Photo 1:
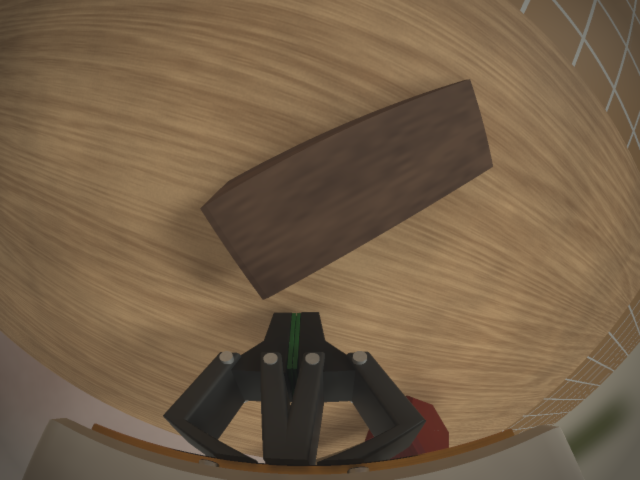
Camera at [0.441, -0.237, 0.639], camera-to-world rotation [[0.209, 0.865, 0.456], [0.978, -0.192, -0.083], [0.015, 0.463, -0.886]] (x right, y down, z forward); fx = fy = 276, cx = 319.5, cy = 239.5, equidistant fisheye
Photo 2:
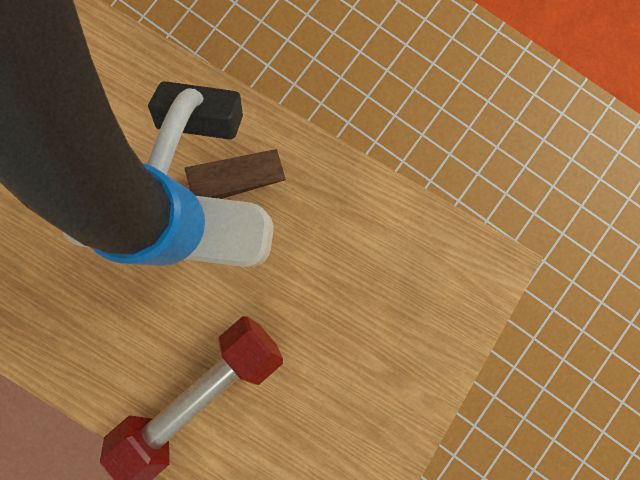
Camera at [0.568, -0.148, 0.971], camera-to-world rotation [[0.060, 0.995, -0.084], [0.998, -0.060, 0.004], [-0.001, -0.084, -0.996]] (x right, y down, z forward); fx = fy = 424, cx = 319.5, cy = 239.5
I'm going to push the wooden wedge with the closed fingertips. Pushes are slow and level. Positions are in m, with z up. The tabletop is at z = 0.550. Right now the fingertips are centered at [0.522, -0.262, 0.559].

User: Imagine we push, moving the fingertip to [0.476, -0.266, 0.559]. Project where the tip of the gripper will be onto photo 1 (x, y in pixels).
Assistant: [253, 233]

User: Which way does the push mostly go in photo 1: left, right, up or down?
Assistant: up

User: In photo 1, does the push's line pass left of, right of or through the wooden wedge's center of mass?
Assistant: Left of it

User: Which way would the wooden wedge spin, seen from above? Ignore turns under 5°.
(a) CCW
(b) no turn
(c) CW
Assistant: c

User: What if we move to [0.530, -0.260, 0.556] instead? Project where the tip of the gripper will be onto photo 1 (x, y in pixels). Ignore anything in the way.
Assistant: [308, 336]

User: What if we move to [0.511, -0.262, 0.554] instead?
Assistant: [291, 302]

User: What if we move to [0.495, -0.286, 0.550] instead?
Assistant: [226, 276]

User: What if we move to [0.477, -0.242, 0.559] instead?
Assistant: [325, 221]
